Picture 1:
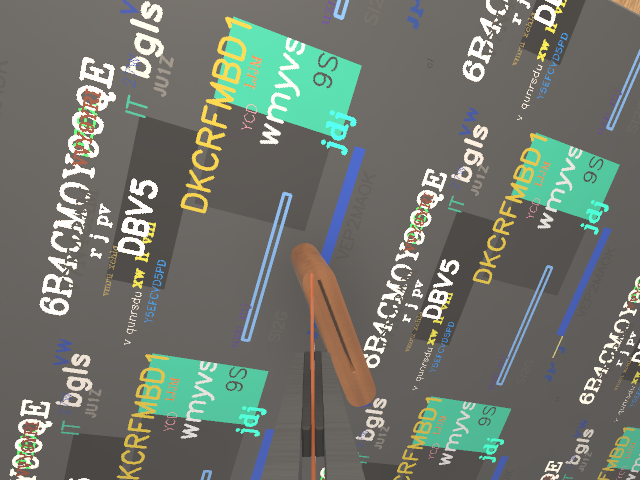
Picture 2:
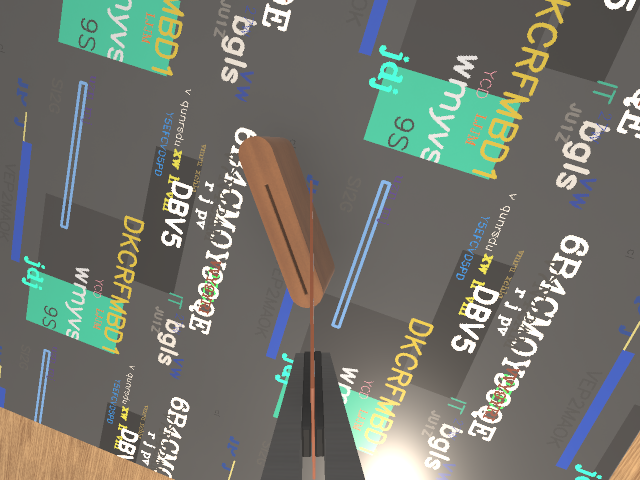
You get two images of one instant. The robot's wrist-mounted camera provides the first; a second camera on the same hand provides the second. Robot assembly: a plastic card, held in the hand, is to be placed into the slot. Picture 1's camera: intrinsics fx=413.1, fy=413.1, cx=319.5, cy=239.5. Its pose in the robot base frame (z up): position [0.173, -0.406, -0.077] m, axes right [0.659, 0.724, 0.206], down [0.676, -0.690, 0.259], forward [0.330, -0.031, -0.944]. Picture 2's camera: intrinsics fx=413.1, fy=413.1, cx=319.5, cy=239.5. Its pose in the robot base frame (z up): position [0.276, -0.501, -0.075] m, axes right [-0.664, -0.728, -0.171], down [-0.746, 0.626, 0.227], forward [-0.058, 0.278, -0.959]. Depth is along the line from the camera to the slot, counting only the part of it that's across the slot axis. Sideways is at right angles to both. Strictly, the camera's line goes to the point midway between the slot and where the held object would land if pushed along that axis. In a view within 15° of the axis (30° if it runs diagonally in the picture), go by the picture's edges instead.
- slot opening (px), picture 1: [337, 328]
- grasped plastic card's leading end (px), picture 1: [313, 355]
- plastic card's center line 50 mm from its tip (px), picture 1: [313, 365]
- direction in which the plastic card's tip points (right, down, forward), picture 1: [-0.01, 0.21, 0.98]
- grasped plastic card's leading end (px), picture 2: [311, 234]
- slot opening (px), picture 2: [286, 240]
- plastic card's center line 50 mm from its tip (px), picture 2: [312, 330]
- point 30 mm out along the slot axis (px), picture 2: [267, 258]
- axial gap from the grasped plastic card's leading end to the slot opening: 12.3 mm
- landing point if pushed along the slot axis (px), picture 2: [317, 228]
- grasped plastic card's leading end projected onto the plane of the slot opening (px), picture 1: [308, 342]
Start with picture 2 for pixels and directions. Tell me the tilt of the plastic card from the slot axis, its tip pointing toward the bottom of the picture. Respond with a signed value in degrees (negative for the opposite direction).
-27
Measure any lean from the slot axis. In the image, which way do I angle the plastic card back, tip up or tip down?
Tip down
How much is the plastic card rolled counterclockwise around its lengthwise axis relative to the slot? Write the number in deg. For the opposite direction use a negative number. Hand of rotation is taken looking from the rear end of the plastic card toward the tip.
-22
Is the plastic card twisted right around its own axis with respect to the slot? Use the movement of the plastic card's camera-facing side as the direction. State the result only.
yes
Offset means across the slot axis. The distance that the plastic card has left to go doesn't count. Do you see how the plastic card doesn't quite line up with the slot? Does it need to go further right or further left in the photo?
It needs to go further left.
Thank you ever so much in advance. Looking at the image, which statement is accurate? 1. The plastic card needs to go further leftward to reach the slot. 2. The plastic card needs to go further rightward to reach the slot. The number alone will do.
1
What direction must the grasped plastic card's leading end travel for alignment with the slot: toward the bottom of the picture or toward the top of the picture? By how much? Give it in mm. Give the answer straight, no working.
down, 6.2 mm
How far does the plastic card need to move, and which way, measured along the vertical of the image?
6.2 mm toward the bottom
